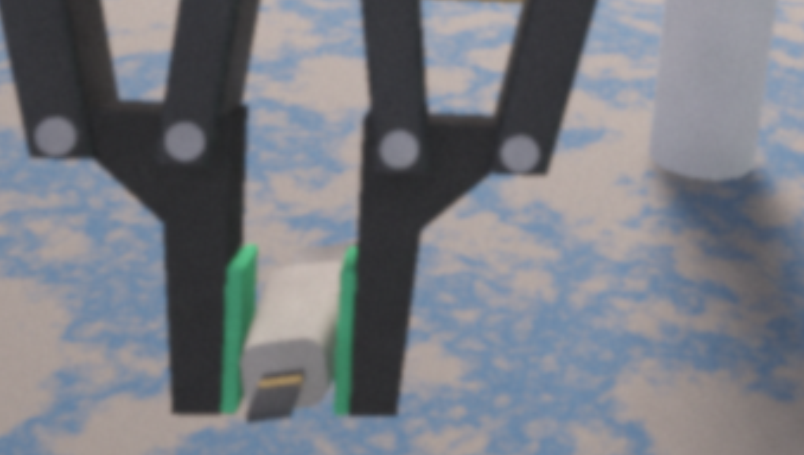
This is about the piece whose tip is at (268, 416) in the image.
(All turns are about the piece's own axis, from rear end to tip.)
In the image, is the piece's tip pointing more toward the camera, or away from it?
Toward
